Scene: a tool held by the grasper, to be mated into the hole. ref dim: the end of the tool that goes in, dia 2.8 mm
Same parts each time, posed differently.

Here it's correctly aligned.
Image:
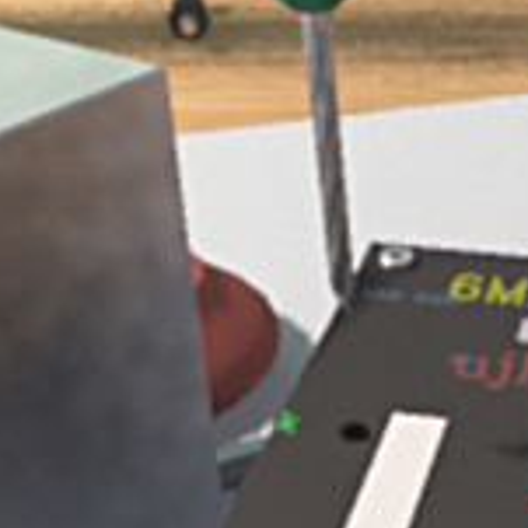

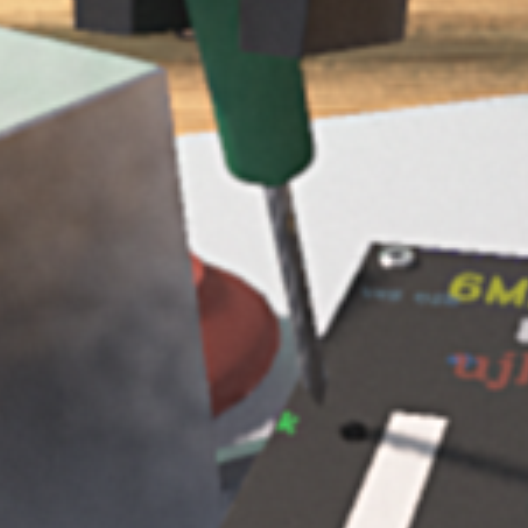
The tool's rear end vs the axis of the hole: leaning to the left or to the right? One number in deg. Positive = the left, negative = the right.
3
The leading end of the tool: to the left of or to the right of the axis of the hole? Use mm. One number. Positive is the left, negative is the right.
4
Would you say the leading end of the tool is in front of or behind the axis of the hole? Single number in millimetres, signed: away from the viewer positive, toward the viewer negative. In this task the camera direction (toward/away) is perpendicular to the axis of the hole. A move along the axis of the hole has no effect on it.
2
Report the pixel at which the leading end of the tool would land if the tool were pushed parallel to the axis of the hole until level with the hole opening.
(322, 423)
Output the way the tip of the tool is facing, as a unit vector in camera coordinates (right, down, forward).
[0.01, 0.70, 0.71]

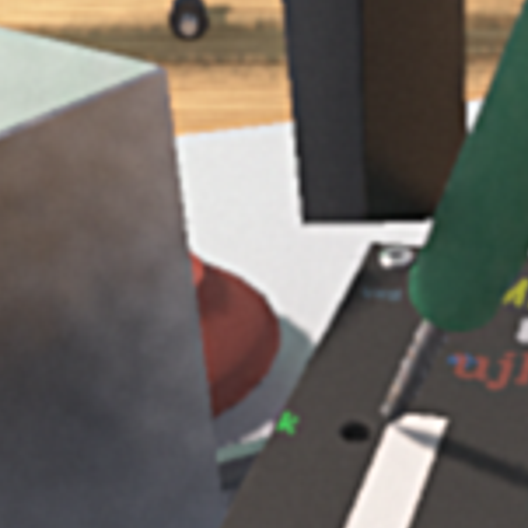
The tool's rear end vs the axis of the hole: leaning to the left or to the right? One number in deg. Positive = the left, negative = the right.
-10
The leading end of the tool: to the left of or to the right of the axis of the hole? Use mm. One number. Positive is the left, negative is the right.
-4
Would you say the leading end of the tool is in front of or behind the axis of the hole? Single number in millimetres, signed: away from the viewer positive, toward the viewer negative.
1
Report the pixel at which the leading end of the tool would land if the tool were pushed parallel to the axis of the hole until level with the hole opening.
(389, 424)
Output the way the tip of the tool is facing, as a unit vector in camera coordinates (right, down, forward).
[-0.26, 0.42, 0.87]

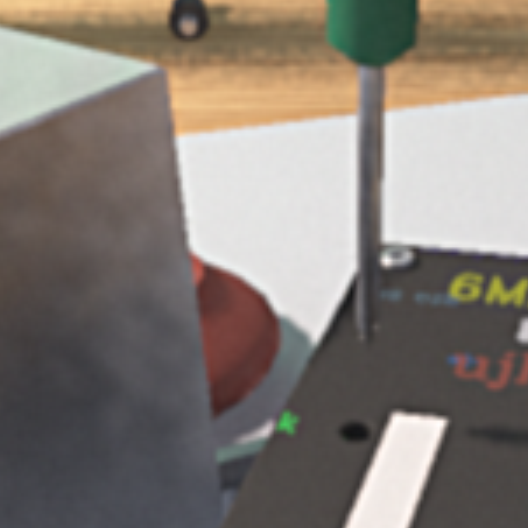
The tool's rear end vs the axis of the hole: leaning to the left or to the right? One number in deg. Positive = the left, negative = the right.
-5
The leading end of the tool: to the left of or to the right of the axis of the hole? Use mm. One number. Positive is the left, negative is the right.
-2
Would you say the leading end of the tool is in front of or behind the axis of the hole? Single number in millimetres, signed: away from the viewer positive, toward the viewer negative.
2
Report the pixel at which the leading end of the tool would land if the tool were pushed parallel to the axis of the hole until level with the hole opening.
(374, 420)
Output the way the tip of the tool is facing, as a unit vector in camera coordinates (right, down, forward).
[-0.09, 0.82, 0.57]

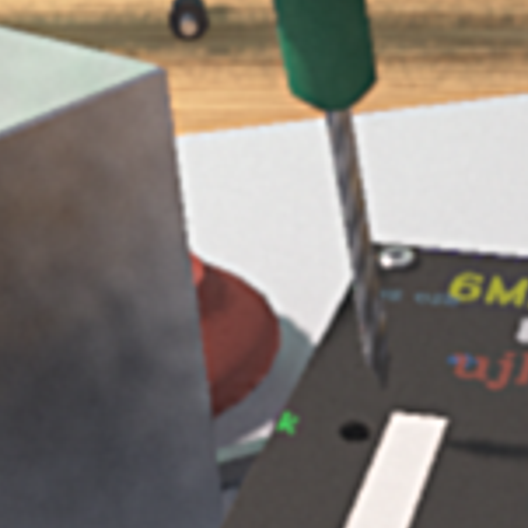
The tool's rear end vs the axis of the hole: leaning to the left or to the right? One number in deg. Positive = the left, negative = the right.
4
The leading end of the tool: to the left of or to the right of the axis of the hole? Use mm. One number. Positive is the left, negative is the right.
-3
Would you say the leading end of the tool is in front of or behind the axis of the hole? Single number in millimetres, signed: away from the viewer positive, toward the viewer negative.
-2
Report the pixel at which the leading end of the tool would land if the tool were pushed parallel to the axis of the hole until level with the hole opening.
(387, 436)
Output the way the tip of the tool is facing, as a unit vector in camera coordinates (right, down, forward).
[0.06, 0.83, 0.55]

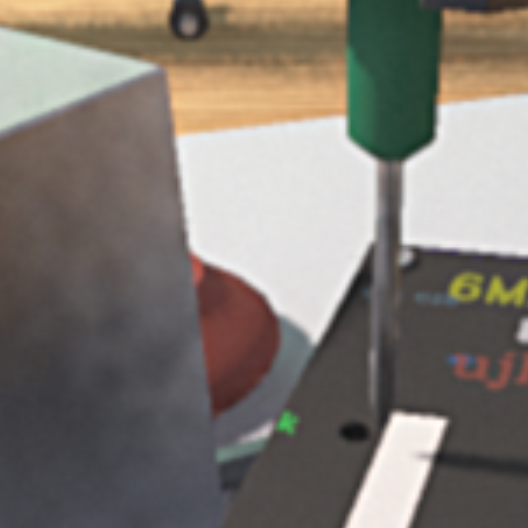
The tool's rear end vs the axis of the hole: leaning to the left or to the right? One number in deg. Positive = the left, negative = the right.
-5
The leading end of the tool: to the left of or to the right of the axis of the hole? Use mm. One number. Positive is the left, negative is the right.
-3
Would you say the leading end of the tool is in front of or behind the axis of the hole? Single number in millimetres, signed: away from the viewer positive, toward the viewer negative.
-4
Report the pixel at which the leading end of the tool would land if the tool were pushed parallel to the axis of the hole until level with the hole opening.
(383, 451)
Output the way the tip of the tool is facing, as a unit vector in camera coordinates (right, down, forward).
[-0.10, 0.82, 0.57]

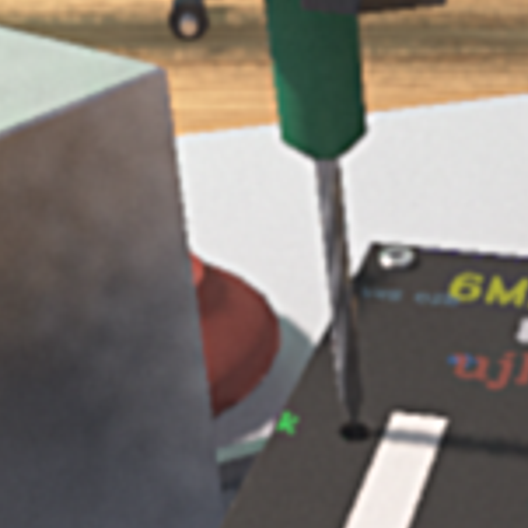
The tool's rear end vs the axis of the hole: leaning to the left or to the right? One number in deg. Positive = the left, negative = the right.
0
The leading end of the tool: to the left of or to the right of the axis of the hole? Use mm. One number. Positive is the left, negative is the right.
0
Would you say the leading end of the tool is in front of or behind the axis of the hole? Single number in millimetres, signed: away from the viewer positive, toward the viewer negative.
0
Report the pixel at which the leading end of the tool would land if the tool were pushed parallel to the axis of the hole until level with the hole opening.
(355, 430)
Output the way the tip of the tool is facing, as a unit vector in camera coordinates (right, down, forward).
[0.00, 0.84, 0.55]

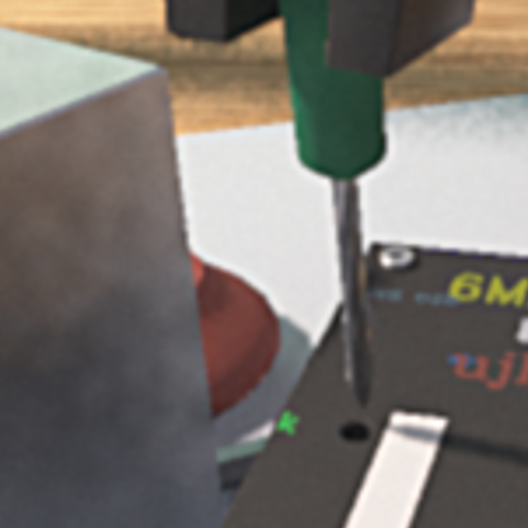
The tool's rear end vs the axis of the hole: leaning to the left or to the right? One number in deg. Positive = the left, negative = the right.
0
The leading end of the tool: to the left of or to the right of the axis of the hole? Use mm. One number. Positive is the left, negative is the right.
-1
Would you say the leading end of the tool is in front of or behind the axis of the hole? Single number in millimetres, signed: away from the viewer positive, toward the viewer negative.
1
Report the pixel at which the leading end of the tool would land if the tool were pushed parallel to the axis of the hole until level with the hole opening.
(364, 423)
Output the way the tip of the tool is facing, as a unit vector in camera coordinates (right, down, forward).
[-0.04, 0.73, 0.68]
